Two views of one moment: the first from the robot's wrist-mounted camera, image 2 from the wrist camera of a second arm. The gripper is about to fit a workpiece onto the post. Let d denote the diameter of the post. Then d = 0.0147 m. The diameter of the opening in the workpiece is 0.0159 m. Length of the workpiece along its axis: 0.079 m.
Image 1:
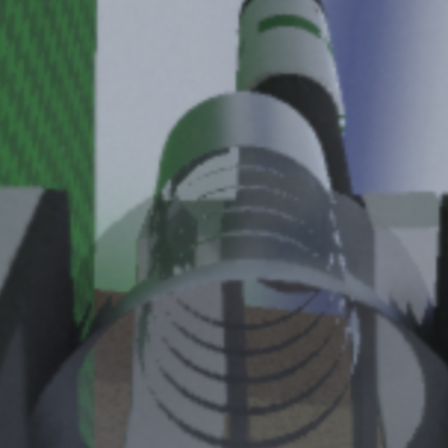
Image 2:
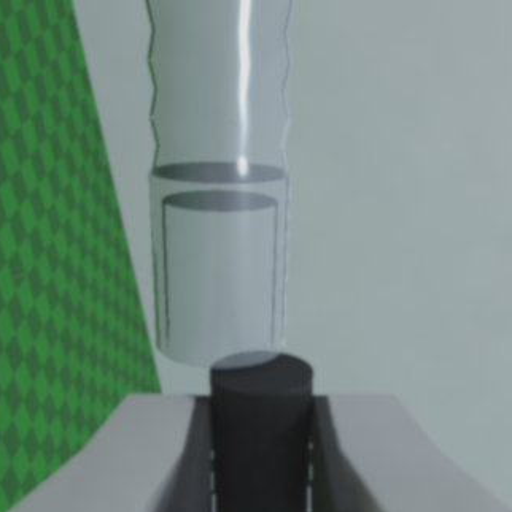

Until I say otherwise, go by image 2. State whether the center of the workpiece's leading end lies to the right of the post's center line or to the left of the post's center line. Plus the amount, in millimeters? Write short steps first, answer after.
Leading end at (220, 344), post at (261, 371)
Gap along the axis ≈ 0.5 mm
Pushed straight on, it lands at (220, 348)
Its miss has a component of 40.6 px to the left
Scale that way ≈ 6.91 px/mm
Offset = 40.6 / 6.91 = 5.9 mm
Answer: 5.9 mm left
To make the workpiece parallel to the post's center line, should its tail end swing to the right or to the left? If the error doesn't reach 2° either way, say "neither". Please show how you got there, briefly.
Leading end at (220, 344)
30 mm back along its center line: (219, 129)
If it were straight, that would be at (214, 130)
The difference has a component of 5.3 px to the right
At about 7.66 px/mm, that's 5.3 / 7.66 = 0.7 mm
Its tail end leans asin(0.7 / 30) = 1° that way, so its leading end points to the left
Answer: neither
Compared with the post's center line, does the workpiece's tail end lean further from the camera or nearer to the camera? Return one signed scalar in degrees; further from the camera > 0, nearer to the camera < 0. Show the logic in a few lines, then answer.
If it were straight, the workpiece would be seen about 67° from end-on
It's seen about 69° from end-on
Its tail end leans 69 - 67 = 2° further from the camera, so its leading end points nearer to the camera
Answer: 2
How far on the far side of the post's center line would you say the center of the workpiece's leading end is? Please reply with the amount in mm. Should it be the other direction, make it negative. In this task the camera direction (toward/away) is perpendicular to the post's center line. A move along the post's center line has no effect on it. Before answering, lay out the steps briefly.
Image 2: leading end at (220, 344), post at (261, 371)
Image 1: leading end at (242, 172), post at (297, 235)
Let g be the gap along the axis, d the offset away from image 2's camera, and s the offset to the right in image 2
s ≈ -5.9 mm
In image 2 it looks 3.9 mm out along the axis: 0.91 g + 0.41 d + 0.01 s = 3.9
In image 1 it looks -7.7 mm out along the axis: 0.34 g - 0.94 d + 0.01 s = -7.7
Solving: g = 0.6 mm, d = 8.3 mm
Answer: 8.3
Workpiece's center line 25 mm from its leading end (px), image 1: (244, 239)
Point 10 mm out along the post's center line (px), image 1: (299, 266)
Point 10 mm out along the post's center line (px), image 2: (261, 303)
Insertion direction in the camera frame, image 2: [0.00, 0.87, 0.50]
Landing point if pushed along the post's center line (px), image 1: (242, 170)
